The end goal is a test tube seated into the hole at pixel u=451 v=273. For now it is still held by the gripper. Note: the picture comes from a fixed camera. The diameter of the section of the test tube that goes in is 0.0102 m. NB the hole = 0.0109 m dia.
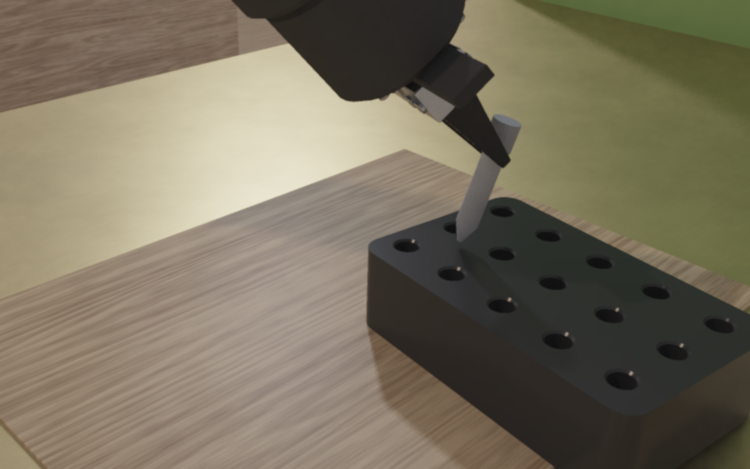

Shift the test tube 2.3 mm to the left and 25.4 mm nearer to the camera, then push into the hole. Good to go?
No. Tilt the test tube's rear end 16° to the left and 4° nearer to the camera, pivoting on its tip. Then make that move, and push it straight in.
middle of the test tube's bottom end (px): (459, 240)
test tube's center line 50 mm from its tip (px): (499, 140)
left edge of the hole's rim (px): (439, 272)
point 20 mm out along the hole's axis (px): (455, 231)
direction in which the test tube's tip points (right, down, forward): [-0.30, 0.86, 0.42]
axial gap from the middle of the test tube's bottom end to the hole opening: 2.5 mm
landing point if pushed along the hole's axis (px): (459, 245)
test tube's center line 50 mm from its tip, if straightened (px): (468, 136)
